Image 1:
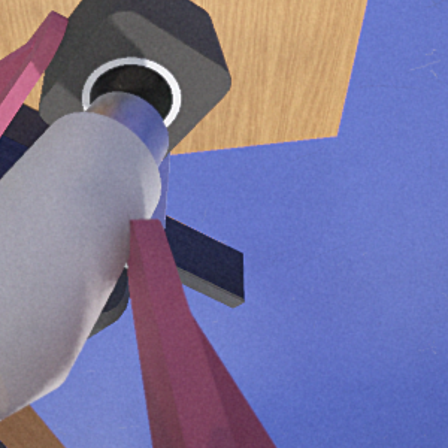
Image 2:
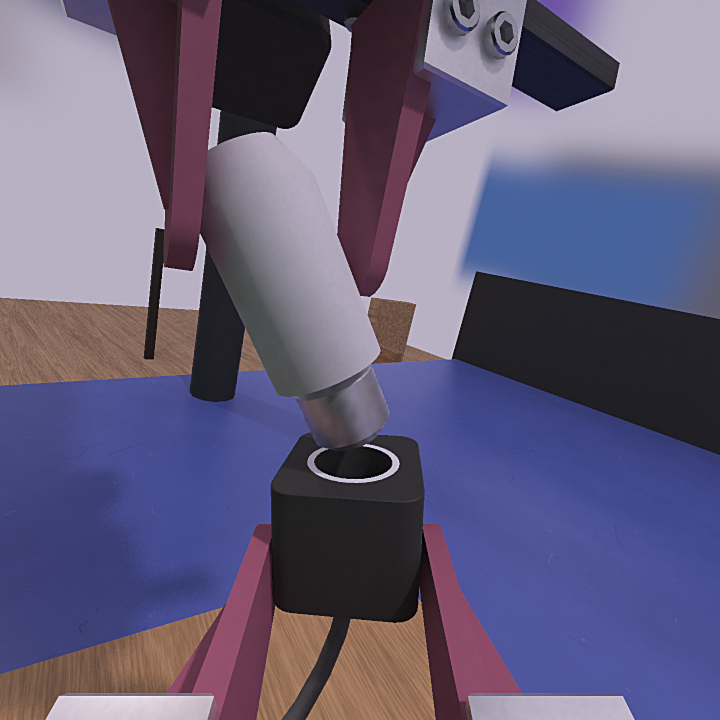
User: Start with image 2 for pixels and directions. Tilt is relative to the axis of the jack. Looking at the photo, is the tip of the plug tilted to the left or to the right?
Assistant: To the right.

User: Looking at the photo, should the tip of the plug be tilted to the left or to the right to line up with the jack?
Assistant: To the left.

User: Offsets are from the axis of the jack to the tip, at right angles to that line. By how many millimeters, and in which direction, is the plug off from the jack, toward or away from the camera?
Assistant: 1.1 mm toward the camera

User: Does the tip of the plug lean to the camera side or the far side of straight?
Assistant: It leans to the far side, by 7.3°.

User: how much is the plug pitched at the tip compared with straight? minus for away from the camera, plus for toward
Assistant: -7.3°
